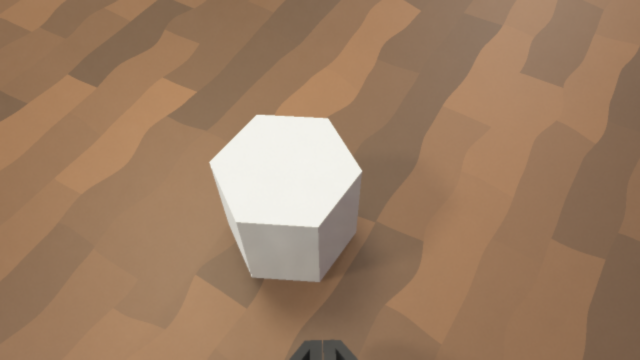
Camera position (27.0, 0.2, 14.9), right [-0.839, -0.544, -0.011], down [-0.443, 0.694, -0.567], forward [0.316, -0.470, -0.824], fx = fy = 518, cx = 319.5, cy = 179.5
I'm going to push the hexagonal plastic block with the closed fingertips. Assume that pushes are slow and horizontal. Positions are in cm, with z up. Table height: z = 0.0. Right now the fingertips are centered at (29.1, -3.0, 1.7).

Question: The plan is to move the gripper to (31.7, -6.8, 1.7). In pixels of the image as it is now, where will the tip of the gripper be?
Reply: (320, 194)

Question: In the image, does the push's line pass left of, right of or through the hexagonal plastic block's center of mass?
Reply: Right of it

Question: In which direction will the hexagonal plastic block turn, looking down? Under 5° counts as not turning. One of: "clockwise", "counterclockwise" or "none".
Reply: counterclockwise
